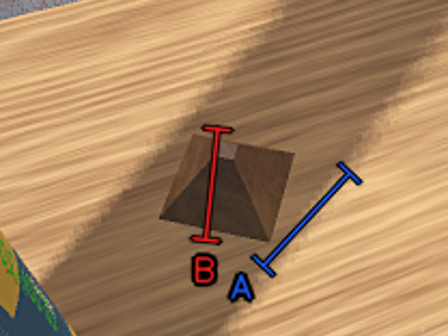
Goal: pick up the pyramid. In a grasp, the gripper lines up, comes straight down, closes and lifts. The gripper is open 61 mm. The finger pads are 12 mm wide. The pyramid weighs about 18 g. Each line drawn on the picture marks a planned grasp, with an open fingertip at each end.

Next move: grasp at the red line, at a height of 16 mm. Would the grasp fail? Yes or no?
Yes
